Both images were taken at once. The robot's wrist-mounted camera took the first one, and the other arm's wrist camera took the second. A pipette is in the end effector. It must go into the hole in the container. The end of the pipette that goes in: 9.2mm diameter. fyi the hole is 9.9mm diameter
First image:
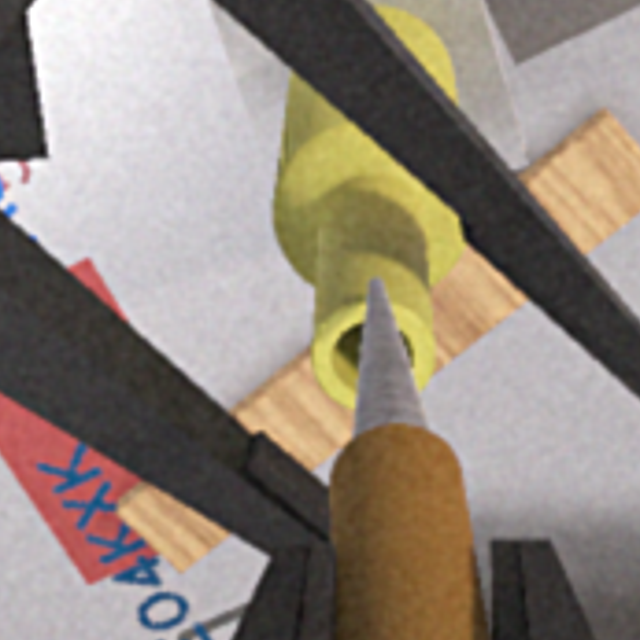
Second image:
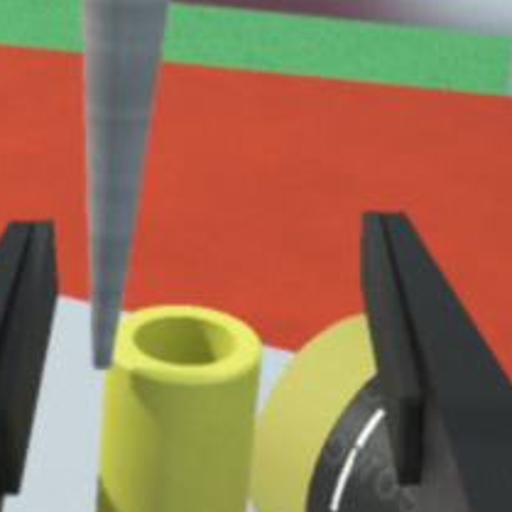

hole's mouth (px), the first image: (373, 358)
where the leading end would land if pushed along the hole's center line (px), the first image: (376, 284)
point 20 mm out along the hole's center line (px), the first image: (373, 434)
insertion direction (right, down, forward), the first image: [-0.04, -0.41, 0.91]
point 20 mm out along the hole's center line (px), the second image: (201, 139)
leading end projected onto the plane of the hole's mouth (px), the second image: (101, 367)
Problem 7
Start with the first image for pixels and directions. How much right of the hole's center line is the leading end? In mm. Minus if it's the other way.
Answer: +0.4
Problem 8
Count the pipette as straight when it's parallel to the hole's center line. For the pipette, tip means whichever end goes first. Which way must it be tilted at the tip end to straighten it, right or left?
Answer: right
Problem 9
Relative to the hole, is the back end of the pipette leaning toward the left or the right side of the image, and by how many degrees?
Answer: Toward the right side, 2 degrees
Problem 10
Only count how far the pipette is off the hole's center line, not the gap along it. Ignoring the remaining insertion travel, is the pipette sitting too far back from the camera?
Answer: No.
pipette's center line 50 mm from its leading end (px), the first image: (398, 506)
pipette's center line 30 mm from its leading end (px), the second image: (123, 37)
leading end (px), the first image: (376, 284)
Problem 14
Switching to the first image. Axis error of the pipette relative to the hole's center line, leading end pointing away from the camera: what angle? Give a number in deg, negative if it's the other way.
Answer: -2
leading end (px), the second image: (102, 365)
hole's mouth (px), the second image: (184, 340)
